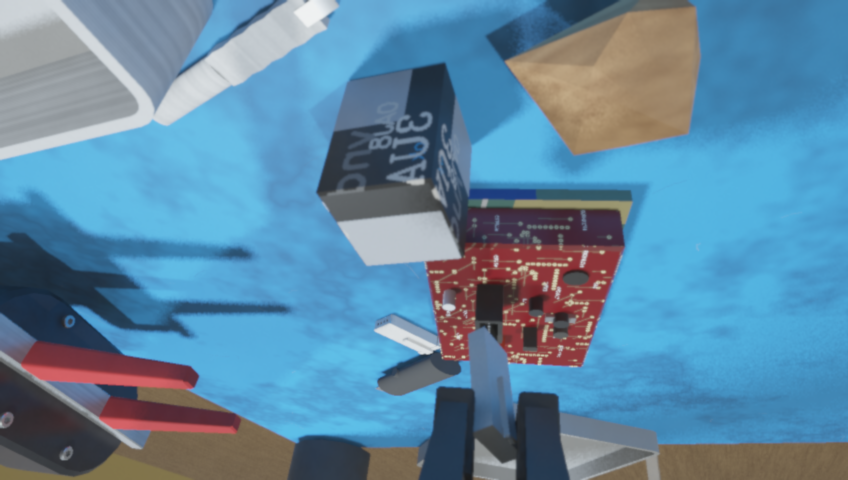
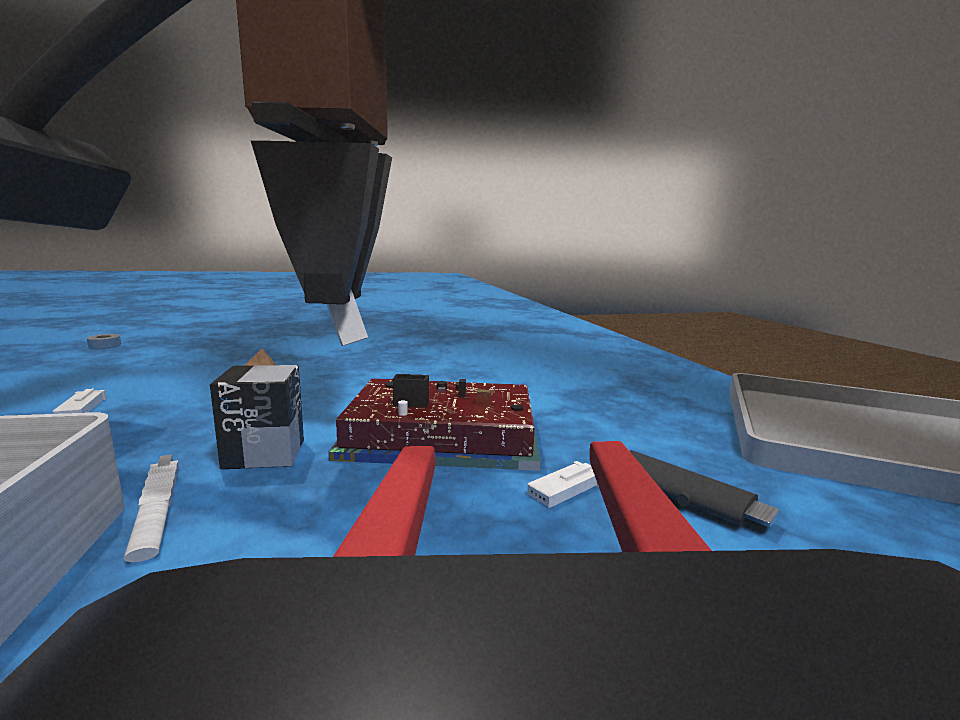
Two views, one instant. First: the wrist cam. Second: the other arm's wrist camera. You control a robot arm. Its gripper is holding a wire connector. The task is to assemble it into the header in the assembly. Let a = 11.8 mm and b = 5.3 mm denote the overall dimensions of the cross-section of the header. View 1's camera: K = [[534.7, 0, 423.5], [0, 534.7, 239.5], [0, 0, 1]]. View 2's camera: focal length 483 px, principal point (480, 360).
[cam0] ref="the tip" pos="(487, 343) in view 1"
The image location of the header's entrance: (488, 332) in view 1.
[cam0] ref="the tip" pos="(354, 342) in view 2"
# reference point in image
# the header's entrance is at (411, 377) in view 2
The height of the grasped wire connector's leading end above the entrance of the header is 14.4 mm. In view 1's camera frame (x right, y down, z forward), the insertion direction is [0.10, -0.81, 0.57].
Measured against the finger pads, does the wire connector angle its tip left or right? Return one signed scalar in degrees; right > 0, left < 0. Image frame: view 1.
-6
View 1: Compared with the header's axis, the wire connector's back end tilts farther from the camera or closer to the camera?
closer
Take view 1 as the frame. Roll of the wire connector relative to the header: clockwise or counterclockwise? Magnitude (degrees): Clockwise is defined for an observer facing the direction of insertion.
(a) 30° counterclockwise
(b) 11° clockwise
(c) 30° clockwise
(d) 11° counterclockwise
a
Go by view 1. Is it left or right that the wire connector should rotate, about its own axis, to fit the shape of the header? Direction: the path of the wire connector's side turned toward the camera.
right
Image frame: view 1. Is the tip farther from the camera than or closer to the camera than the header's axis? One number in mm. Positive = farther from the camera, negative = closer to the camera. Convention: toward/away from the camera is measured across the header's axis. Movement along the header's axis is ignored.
-24
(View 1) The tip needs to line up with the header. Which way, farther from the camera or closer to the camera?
farther
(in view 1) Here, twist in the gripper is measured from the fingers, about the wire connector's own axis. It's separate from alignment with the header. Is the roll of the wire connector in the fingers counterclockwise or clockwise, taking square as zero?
counterclockwise
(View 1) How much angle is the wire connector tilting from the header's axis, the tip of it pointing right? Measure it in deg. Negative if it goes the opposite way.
-5
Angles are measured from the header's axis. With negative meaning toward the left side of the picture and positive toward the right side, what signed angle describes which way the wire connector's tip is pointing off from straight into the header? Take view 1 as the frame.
-5°
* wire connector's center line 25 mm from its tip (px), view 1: (496, 431)
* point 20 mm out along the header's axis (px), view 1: (486, 398)
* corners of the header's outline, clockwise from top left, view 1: (479, 323), (498, 323), (497, 341), (480, 340)
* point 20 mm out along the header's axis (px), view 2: (410, 331)
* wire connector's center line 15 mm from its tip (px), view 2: (342, 308)
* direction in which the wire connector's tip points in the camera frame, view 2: [0.30, 0.94, 0.13]
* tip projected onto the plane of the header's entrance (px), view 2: (356, 374)
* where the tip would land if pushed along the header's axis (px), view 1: (489, 291)
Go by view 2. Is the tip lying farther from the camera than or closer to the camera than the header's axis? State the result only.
farther
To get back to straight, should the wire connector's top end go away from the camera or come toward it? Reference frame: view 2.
Toward
